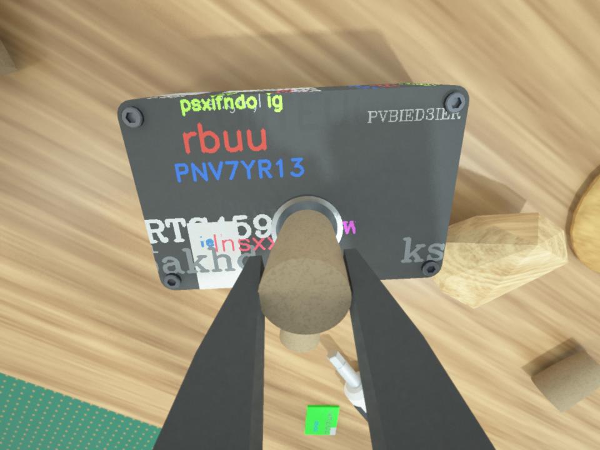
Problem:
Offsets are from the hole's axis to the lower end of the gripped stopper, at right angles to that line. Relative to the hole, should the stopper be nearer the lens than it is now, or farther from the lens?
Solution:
Farther
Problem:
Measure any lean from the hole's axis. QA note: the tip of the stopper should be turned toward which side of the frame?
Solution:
Left
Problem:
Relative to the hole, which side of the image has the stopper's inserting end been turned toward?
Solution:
Right
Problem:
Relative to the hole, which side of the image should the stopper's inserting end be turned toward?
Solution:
Left
